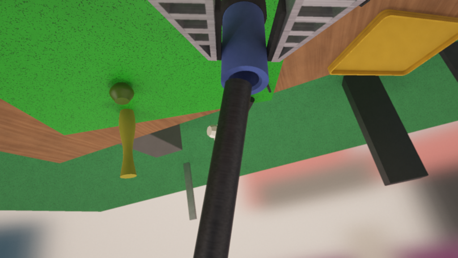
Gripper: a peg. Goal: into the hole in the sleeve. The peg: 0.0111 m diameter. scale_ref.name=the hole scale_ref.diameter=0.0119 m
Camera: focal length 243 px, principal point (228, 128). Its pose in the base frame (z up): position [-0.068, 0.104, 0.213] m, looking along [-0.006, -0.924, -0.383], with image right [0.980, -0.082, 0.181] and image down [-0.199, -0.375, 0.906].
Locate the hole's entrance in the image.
(244, 82)

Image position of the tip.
(238, 85)

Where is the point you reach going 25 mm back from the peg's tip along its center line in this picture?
(228, 145)

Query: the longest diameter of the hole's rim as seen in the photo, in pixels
29

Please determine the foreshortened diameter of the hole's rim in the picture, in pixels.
18

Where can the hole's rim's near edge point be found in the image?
(244, 72)

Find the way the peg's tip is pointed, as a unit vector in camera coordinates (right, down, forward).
[0.15, -0.93, 0.32]

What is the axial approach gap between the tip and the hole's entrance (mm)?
2.4

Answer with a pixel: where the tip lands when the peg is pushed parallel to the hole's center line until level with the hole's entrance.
(238, 80)

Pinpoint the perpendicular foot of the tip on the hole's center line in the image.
(244, 86)

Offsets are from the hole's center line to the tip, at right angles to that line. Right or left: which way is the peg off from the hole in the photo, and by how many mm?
Left, 2.6 mm

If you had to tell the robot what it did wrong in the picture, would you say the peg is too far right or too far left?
I'd say it's too far left.

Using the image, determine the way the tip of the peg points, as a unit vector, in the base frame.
[0.34, 0.04, -0.94]

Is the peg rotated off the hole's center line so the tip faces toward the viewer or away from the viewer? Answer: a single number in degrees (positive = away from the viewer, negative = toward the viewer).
-6.9

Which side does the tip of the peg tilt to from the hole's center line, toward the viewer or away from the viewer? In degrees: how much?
6.9° toward

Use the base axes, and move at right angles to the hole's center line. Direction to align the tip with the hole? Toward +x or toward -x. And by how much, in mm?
2.5 mm +x

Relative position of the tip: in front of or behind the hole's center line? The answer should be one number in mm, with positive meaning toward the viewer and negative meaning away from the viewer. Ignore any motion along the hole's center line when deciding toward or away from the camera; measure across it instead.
+1.0

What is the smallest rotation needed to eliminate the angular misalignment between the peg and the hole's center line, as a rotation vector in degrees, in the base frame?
[-6, 9, -2]

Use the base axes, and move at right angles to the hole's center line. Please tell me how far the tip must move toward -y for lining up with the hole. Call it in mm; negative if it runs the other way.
+1.1

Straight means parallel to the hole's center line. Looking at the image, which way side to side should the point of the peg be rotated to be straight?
Left

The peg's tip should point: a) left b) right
a
